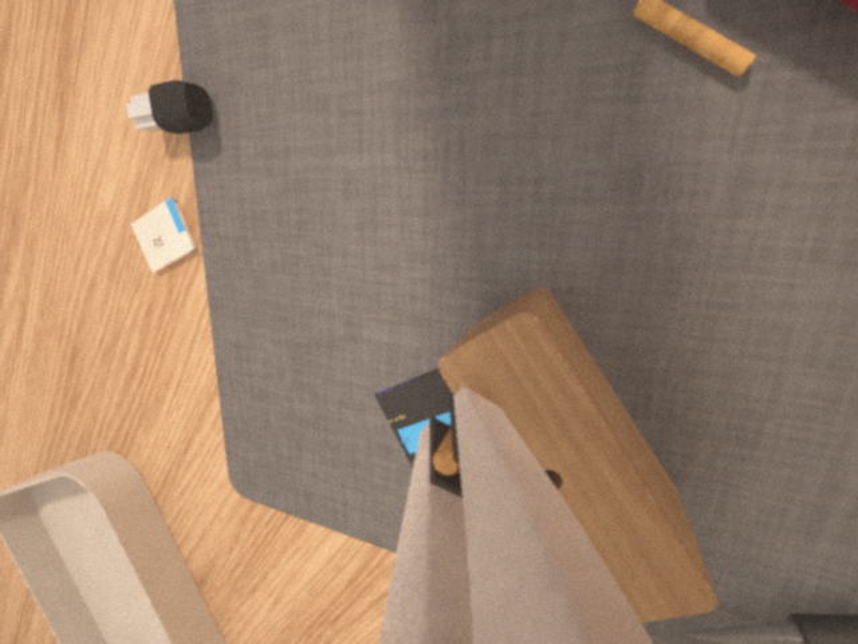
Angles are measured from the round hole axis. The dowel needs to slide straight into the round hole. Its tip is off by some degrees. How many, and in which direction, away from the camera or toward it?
4 degrees, away from the camera.

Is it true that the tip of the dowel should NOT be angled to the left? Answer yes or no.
yes

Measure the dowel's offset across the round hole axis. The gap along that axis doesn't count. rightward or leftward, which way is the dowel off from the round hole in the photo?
leftward

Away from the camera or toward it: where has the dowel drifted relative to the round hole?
Toward it
